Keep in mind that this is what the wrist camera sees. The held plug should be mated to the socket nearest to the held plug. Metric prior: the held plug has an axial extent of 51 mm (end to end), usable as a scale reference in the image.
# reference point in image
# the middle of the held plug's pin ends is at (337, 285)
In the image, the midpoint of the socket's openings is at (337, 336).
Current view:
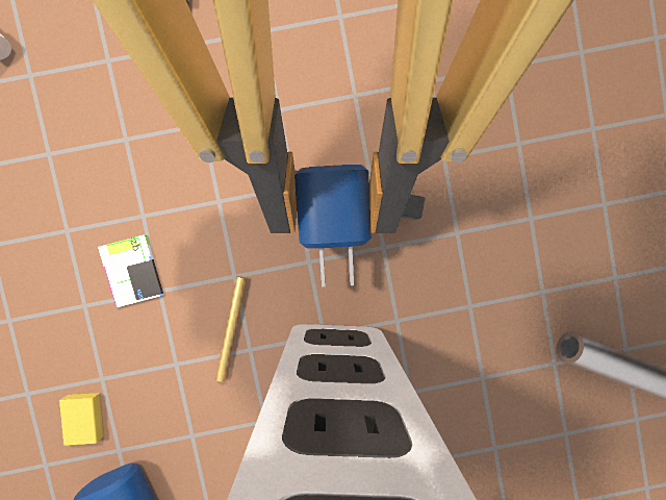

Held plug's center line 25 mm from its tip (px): (334, 229)
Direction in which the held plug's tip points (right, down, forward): [0.06, 0.99, 0.15]
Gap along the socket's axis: 24 mm
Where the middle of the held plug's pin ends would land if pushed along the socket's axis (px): (335, 337)
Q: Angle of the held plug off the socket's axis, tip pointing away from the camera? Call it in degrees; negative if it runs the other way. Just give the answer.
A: 6
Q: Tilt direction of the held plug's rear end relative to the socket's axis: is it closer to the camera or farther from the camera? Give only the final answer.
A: Closer
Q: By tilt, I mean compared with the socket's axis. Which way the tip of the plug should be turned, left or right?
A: It should be turned to the left.
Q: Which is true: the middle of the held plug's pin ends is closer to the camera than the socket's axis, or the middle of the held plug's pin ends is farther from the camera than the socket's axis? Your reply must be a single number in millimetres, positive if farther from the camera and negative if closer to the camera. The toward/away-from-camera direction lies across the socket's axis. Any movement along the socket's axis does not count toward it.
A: -2
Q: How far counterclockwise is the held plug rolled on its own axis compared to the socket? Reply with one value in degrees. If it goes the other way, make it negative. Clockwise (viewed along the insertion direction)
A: -1
